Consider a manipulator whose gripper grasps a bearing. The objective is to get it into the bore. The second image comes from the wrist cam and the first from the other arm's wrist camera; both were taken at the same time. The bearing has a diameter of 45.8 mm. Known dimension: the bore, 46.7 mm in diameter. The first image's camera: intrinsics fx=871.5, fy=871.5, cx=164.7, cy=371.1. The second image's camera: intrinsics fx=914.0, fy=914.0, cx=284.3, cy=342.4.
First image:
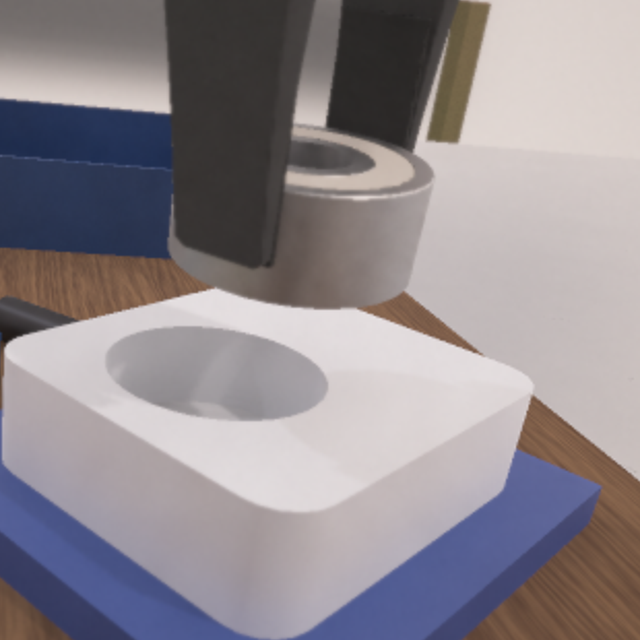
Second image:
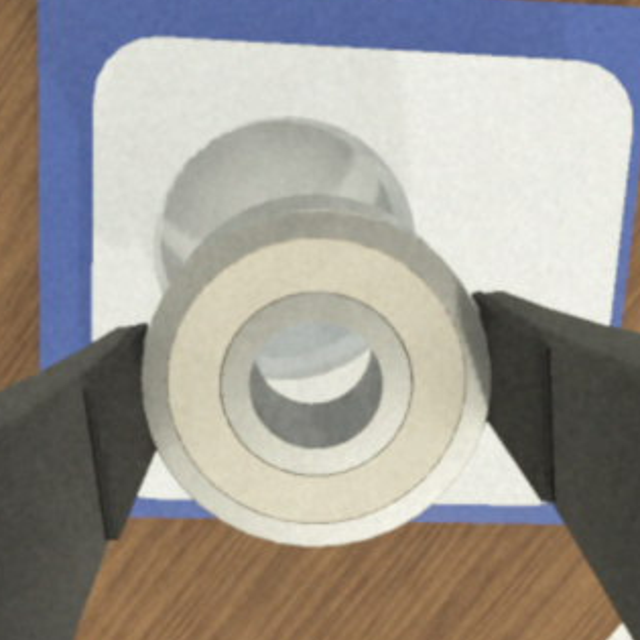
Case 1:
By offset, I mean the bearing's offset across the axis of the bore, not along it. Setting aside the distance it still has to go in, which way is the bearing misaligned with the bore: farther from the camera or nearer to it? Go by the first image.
Nearer
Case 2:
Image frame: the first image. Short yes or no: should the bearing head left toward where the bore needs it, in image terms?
Yes
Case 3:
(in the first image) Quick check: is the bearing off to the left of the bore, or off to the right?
It's off to the right.
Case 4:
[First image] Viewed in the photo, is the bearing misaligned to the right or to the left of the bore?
Right
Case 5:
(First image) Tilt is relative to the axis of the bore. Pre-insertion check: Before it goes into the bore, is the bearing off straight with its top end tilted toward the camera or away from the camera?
Its top end is tilted 5.5° toward the camera.
